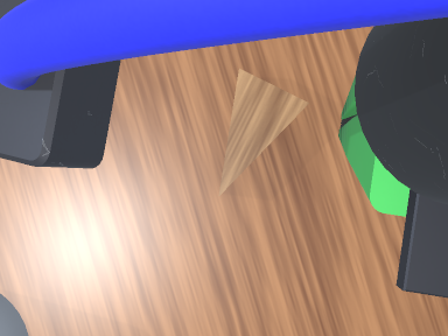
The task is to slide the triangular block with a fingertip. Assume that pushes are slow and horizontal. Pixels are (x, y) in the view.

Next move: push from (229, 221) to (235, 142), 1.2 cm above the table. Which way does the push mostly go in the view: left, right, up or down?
up

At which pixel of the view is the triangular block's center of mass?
(254, 124)

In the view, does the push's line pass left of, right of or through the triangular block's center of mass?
Left of it

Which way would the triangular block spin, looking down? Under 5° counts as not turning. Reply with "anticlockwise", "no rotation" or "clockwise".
clockwise
